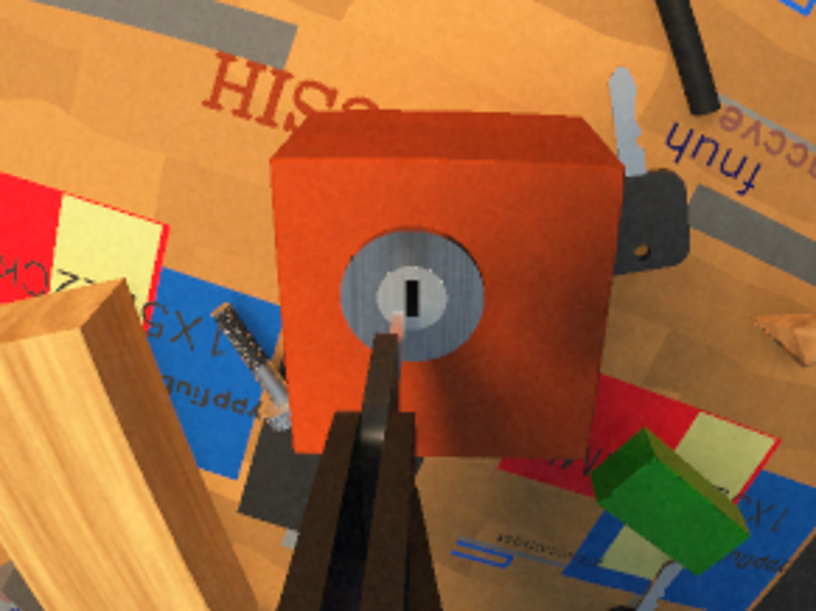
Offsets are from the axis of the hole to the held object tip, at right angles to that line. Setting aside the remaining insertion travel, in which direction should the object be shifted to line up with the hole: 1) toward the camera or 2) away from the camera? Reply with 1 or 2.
1
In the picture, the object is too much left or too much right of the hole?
Too much left
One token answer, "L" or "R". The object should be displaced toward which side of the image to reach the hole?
R
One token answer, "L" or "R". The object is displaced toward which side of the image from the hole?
L
